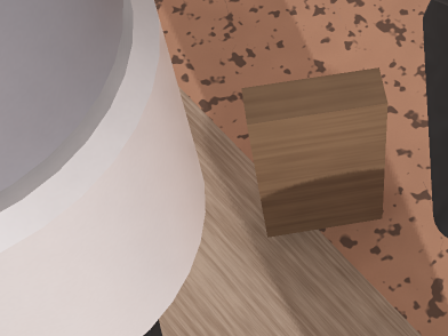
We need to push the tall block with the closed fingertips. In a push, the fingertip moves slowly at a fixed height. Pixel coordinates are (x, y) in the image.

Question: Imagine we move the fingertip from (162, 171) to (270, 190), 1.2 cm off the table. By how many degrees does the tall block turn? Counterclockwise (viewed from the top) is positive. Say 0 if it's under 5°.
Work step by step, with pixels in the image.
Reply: In the image, it goes mostly right.
The center of mass is at (318, 159). Projected to the push's height, it's at (321, 199).
The push's line passes through the center of mass.
Pushing right, through the center of mass, slides it with almost no turn.
Answer: 0
